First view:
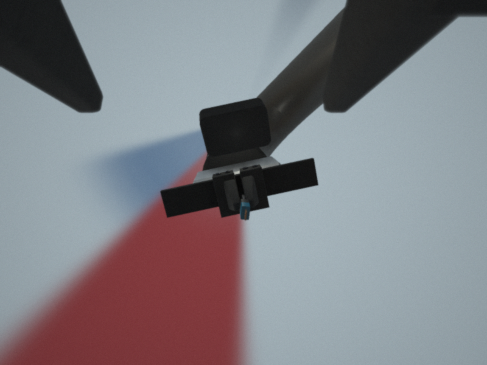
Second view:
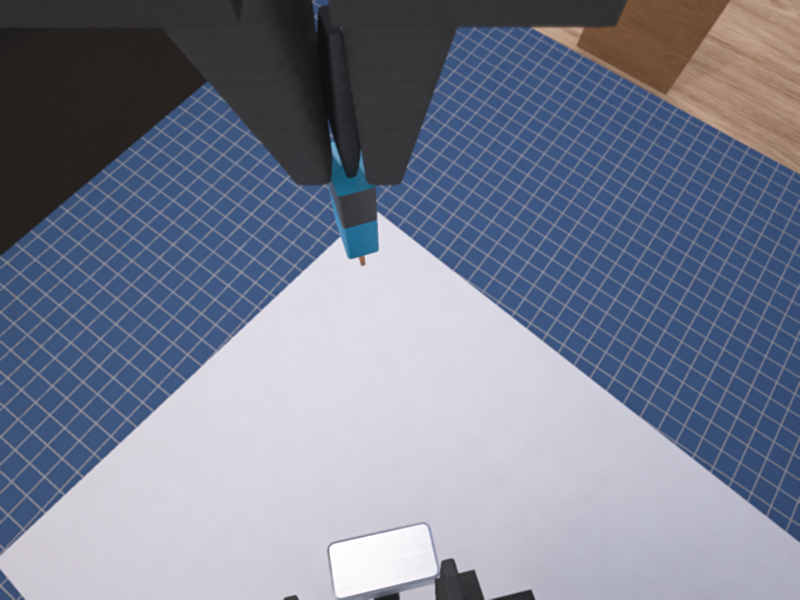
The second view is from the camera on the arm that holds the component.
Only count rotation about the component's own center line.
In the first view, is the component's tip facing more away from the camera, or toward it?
toward

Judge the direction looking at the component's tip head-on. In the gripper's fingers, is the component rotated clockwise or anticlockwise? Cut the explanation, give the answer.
clockwise

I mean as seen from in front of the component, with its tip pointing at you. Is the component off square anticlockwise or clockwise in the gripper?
clockwise

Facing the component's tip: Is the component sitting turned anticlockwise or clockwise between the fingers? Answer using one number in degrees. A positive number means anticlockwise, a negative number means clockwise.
-18
